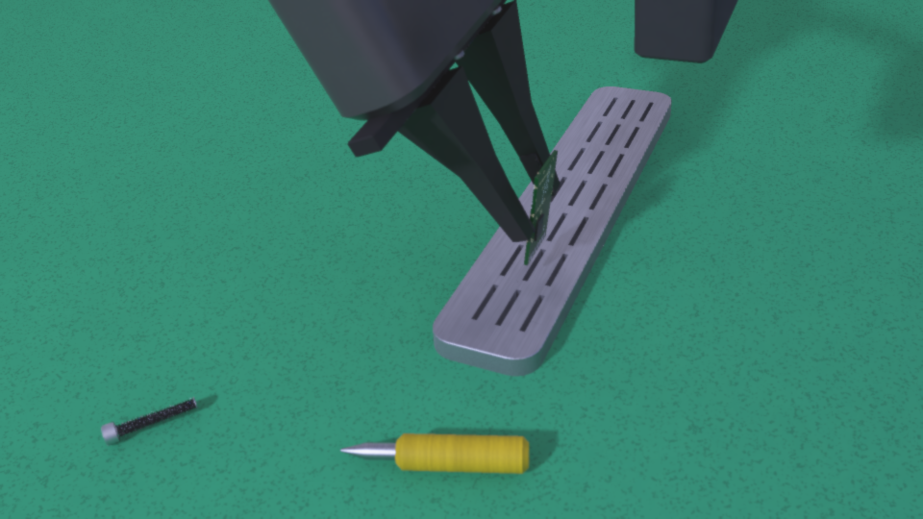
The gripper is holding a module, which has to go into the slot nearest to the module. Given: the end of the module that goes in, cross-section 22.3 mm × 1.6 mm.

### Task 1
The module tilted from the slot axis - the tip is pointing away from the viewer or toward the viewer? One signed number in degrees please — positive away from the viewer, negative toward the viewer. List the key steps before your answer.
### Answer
If it were straight, the module would be seen about 53° from end-on
It's seen about 52° from end-on
Its top leans 53 - 52 = 1° toward the viewer, so its tip points away from the viewer
=> 1
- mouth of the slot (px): (534, 264)
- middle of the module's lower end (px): (534, 250)
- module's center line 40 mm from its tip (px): (545, 170)
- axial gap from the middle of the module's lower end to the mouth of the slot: 7.5 mm
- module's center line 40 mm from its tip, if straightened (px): (533, 168)
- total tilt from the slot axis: 7°
